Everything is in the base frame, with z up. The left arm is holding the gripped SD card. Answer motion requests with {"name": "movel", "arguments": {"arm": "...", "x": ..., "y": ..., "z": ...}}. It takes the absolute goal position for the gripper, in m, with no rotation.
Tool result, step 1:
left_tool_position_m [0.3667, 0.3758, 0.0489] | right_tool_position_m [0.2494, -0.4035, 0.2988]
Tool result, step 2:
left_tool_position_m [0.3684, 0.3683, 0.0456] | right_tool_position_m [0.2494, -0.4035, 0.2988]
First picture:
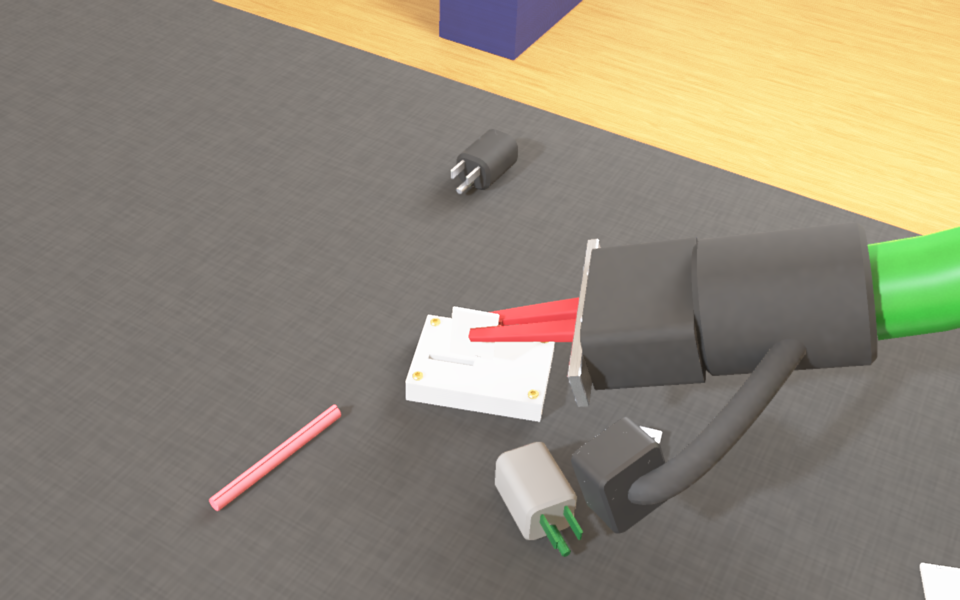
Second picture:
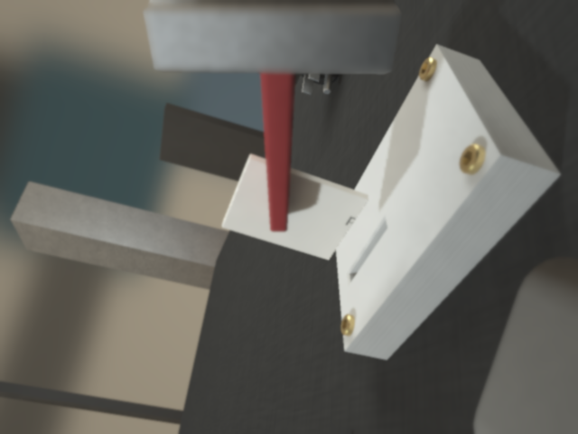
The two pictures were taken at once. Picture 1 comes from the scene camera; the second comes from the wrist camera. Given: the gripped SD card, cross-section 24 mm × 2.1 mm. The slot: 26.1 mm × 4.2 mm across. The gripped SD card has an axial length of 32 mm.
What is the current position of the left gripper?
[0.3684, 0.3683, 0.0456]

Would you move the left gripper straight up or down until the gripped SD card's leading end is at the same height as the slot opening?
{"name": "movel", "arguments": {"arm": "left", "x": 0.3684, "y": 0.3683, "z": 0.0335}}
